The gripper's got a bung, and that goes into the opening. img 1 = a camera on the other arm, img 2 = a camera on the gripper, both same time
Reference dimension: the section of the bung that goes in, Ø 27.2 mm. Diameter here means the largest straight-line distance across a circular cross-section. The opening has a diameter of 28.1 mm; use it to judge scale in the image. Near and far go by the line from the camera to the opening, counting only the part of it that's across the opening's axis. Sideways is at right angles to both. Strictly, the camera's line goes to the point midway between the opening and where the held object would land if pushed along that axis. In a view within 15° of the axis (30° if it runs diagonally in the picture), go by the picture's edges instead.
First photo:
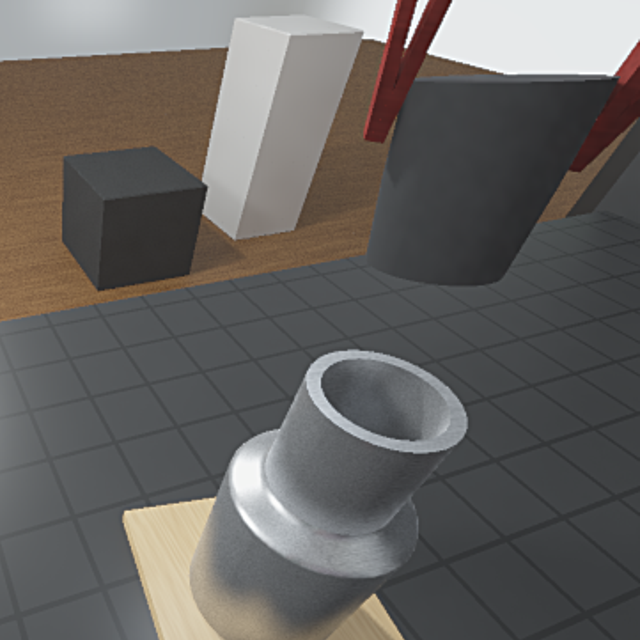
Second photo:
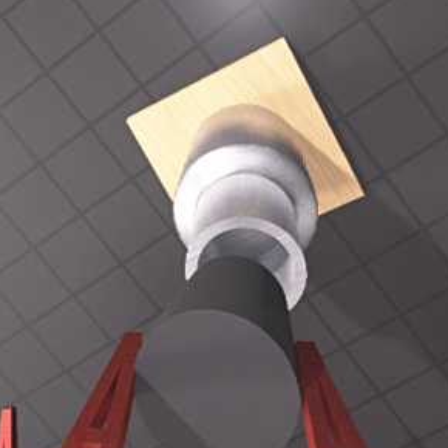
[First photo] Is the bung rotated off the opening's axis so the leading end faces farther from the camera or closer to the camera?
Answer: Closer

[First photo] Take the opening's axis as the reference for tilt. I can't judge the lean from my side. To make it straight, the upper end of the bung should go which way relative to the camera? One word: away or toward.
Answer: toward

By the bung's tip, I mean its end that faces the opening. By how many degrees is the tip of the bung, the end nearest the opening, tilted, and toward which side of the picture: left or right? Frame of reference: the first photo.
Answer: 9° to the right

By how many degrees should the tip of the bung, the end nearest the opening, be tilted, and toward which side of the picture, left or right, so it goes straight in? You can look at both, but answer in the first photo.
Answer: 9° to the left

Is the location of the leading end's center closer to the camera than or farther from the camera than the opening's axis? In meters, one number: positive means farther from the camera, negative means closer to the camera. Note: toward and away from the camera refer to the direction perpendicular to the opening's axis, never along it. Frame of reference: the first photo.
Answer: 0.0070

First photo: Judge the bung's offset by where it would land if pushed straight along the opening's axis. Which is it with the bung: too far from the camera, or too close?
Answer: Too far from the camera, 7.0 mm.
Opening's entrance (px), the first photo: (383, 396)
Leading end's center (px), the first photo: (431, 264)
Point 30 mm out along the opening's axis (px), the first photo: (457, 283)
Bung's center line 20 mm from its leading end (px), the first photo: (473, 156)
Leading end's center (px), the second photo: (234, 306)
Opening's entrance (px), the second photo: (245, 272)
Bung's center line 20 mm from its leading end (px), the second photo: (223, 353)
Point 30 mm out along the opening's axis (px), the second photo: (245, 343)
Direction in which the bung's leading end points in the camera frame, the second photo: [0.21, -0.05, 0.98]
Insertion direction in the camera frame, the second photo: [0.11, -0.21, 0.97]
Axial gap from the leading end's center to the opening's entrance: 0.0288 m
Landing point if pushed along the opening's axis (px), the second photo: (236, 244)
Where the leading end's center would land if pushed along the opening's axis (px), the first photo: (368, 371)

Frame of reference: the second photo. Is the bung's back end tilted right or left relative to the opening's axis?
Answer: Left

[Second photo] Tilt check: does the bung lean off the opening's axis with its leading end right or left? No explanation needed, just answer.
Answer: Right
